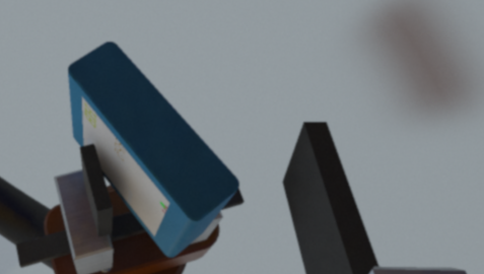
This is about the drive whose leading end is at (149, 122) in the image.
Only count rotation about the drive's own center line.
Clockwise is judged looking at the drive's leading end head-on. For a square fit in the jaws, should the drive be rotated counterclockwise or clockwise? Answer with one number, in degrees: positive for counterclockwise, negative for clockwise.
-22
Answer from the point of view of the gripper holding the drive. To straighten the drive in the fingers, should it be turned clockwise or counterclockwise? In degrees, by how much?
Counterclockwise, 22 deg
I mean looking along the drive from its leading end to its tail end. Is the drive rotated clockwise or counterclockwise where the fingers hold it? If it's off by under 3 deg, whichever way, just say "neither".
Counterclockwise
